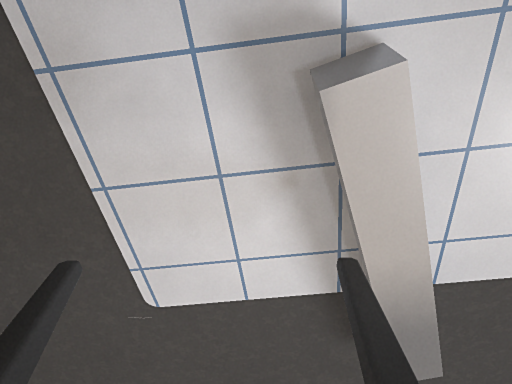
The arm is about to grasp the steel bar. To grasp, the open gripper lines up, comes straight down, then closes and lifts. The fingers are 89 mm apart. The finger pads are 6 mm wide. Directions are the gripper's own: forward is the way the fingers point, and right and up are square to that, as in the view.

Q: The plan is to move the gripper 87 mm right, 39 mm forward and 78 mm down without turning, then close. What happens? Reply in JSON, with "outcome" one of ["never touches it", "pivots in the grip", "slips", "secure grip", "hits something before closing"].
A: {"outcome": "pivots in the grip"}

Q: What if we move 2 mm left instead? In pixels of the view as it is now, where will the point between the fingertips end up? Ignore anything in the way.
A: [203, 264]

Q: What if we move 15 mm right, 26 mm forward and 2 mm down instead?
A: [251, 221]
